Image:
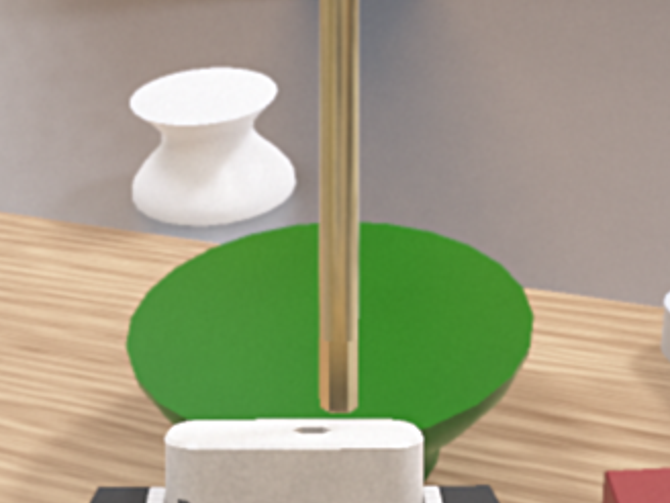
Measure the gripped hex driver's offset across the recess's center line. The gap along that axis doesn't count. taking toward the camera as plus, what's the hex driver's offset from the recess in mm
-1.8 mm
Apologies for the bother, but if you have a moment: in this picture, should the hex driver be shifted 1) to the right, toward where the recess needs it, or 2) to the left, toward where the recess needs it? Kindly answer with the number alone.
2
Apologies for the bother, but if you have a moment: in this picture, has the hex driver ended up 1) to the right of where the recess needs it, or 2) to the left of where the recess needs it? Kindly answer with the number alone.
1
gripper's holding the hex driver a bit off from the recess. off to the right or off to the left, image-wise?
to the right
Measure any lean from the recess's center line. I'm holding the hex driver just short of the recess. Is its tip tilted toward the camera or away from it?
Away from the camera.
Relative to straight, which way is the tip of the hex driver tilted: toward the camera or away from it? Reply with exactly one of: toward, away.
away
